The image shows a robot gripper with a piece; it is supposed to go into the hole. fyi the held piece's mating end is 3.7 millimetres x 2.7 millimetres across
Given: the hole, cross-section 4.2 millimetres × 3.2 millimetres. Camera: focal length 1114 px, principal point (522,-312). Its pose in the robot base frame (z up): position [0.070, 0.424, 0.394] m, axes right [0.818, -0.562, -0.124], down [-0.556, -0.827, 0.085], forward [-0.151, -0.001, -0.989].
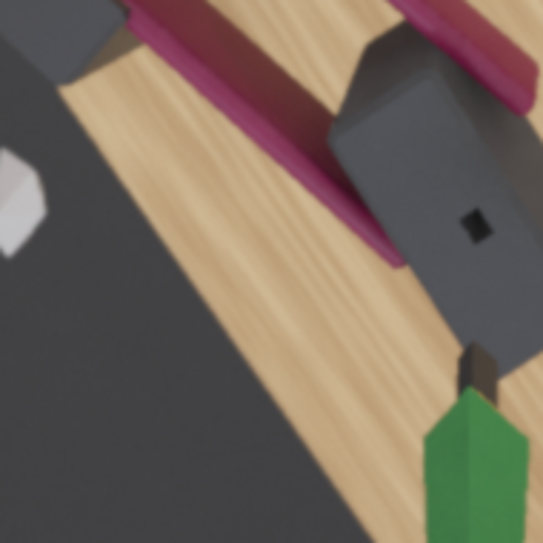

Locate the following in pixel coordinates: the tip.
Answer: (477,358)

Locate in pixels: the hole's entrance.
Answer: (476,226)

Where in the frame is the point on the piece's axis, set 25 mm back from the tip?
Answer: (475,531)

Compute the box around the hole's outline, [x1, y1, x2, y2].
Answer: [458, 207, 494, 245]

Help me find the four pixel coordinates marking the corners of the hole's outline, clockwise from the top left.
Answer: (458,220), (477,207), (494,232), (475,245)

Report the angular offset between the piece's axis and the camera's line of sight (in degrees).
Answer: 32°

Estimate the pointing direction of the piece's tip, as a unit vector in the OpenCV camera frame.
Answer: [-0.03, -0.02, 1.00]

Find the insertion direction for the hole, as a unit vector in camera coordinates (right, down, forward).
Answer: [-0.02, 0.01, 1.00]

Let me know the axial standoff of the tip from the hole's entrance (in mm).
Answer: 29 mm

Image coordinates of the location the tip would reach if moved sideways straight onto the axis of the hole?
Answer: (470,347)

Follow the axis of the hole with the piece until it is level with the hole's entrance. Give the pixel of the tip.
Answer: (481,235)

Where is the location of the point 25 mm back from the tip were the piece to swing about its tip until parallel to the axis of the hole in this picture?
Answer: (471,522)

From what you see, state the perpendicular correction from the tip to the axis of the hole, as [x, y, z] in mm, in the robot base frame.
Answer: [0.1, 1.5, 0.0]

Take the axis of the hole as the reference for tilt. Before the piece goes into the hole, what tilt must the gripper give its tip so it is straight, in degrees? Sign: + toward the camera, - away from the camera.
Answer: -2°

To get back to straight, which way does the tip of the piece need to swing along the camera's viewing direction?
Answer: Away from the camera

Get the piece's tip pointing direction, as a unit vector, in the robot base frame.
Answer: [-0.17, 0.03, -0.99]

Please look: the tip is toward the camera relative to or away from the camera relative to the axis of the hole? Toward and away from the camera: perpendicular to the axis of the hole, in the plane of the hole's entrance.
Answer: Away

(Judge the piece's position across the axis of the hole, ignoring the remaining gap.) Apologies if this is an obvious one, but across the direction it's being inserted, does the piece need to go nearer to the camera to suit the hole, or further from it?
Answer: nearer

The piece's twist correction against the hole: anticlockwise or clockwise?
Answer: The twist correction is clockwise.
